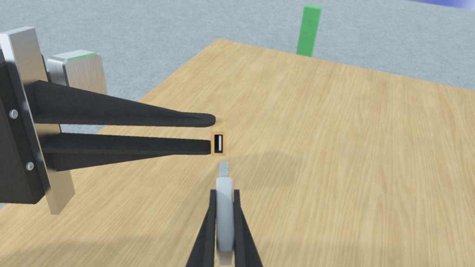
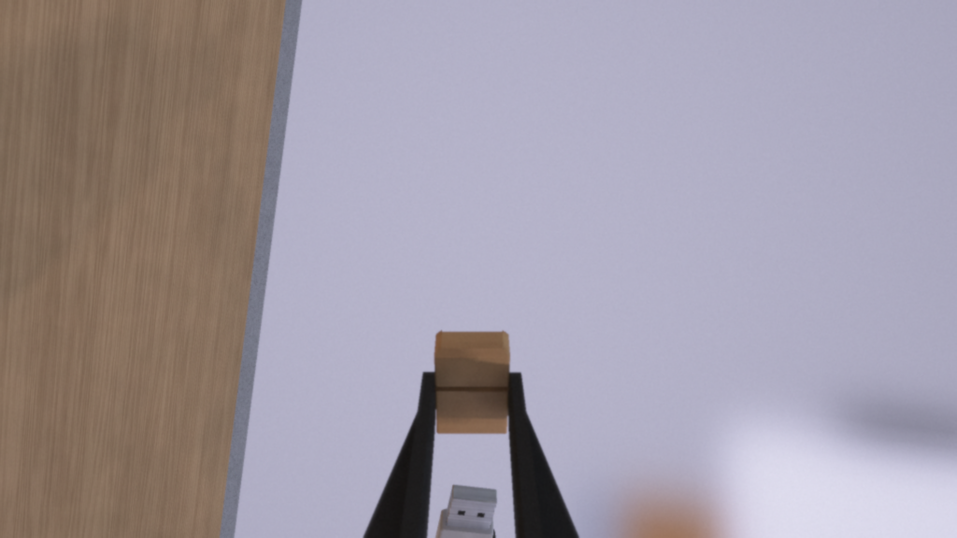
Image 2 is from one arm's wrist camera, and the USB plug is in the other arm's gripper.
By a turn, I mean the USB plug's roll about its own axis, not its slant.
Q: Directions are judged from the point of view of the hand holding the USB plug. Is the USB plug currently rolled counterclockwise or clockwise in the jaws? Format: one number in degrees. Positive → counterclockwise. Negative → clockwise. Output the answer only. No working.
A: 0
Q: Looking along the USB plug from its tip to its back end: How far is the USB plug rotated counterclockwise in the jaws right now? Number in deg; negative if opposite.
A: 0
